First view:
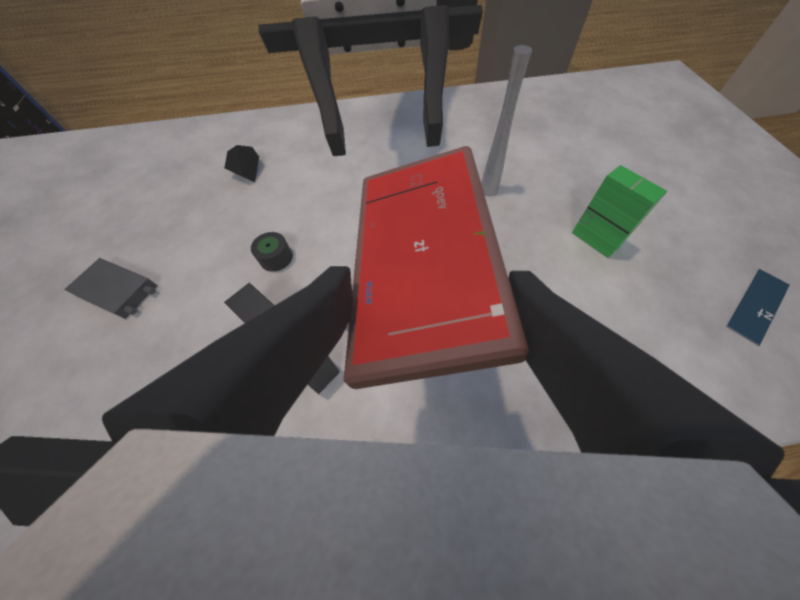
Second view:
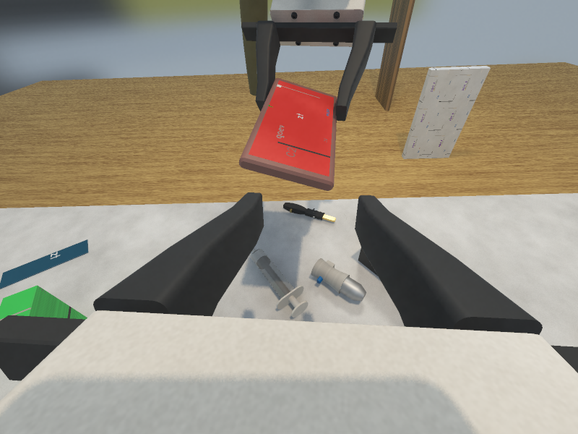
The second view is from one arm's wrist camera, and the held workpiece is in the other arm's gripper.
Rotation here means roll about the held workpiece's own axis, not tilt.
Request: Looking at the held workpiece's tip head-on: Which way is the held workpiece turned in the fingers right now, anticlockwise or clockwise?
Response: Clockwise

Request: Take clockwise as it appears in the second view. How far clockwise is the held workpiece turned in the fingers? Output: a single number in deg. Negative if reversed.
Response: 16.5
